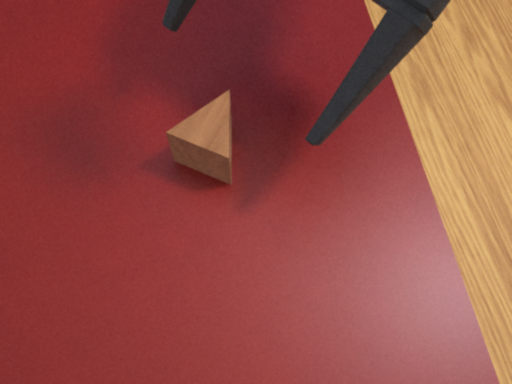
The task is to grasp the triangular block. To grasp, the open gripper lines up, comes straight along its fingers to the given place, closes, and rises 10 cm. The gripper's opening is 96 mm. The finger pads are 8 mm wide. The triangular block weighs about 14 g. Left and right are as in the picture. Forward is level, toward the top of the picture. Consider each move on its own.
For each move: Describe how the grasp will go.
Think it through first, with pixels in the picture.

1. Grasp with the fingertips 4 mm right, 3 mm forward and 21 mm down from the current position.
Open fingertips: [185, 52] and [309, 154]
Their height above the table: 35 mm
Way in: clear.
Between the pads: nothing. They close 1 mm short of it.
Answer: The fingers miss it, and close on air.

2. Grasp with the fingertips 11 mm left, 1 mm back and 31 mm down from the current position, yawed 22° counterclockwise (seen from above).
Open fingertips: [141, 91] and [297, 145]
Their height above the table: 24 mm
Way in: clear.
The fingers overlap it by 17 mm from their tips.
Width at the pads: 15 mm
Once gripped, the pads press on it about 25° from head-on.
Weight: about 14 g
Center of mass: [210, 141]
The pads can hold that.
Answer: It's held firmly, and lifts cleanly.

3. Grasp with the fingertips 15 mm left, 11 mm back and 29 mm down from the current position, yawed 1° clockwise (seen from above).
Open fingertips: [153, 81] and [272, 187]
Their height above the table: 26 mm
Way in: clear.
The fingers overlap it by 14 mm from their tips.
Width at the pads: 26 mm
Once gripped, the pads press on it about 25° from head-on.
Weight: about 14 g
Center of mass: [210, 141]
The pads can hold that.
Answer: It's held firmly, and lifts cleanly.

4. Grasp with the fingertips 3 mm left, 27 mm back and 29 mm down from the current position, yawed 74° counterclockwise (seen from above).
Open fingertips: [149, 196] and [306, 118]
Their height above the table: 27 mm
Way in: clear.
The fingers overlap it by 13 mm from their tips.
They meet a corner or a slope.
That's too steep for friction to hold.
Answer: It slips out of the fingers as they lift.

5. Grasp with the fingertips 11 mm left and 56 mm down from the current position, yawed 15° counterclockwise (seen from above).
Open fingertips: [154, 106] and [290, 172]
Their height above the table: 0 mm
Way in: a finger hits the table at [296, 166].
Answer: A finger hits the table on the way in.
